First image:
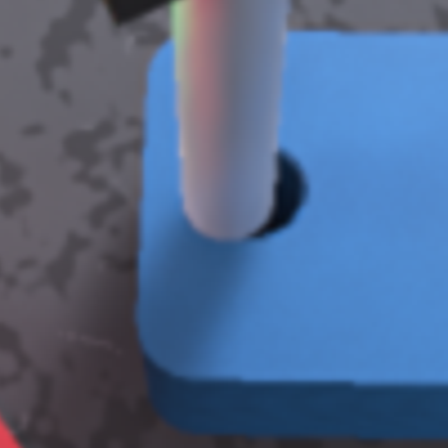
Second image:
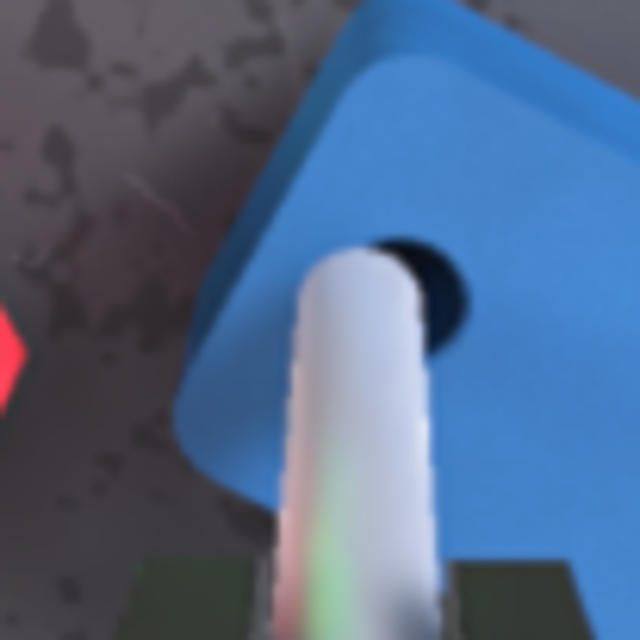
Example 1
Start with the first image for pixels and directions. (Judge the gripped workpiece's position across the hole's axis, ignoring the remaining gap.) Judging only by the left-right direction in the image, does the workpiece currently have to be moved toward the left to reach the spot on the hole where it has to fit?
No

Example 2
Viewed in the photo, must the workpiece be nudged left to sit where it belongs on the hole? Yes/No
No

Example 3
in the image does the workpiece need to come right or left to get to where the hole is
right

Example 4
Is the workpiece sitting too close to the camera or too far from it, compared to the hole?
Too close

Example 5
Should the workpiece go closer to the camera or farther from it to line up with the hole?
Farther
